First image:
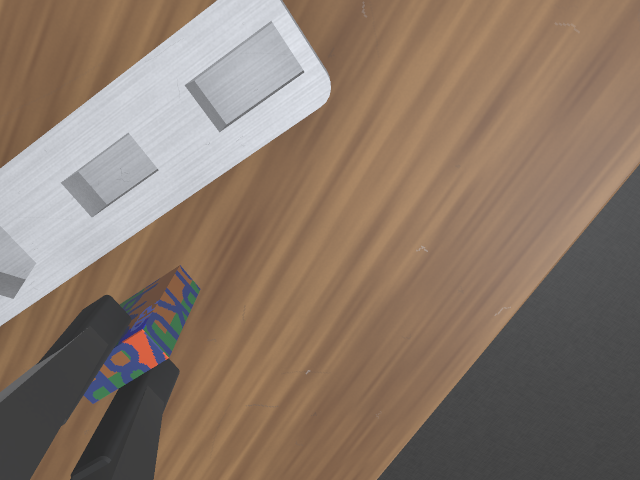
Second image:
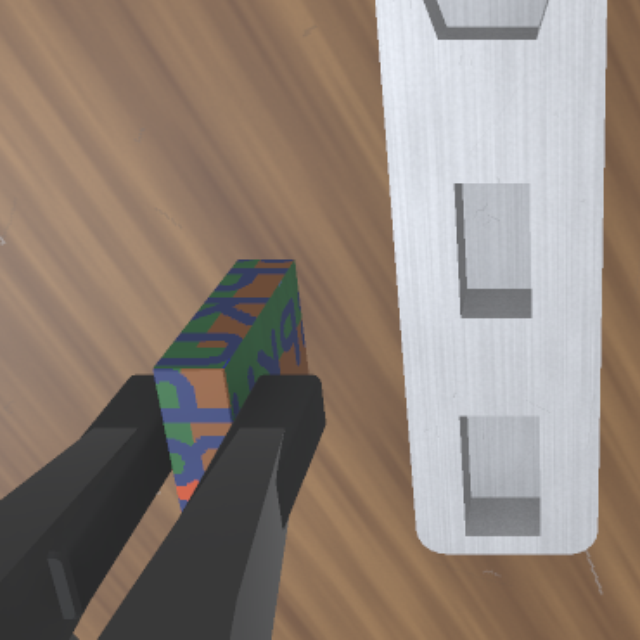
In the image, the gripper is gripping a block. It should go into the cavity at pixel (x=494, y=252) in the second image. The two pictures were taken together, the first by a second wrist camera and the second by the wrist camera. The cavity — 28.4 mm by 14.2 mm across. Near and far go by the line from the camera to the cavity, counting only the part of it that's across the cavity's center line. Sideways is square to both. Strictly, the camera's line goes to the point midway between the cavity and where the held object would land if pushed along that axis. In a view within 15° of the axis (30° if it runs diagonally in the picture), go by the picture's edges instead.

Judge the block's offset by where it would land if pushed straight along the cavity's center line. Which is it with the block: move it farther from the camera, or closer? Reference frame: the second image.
Move it closer to the camera, 14 mm.
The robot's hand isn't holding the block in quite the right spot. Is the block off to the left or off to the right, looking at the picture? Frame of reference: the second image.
It's off to the left.
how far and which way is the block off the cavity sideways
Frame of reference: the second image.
31 mm left
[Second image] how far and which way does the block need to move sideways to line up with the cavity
31 mm right
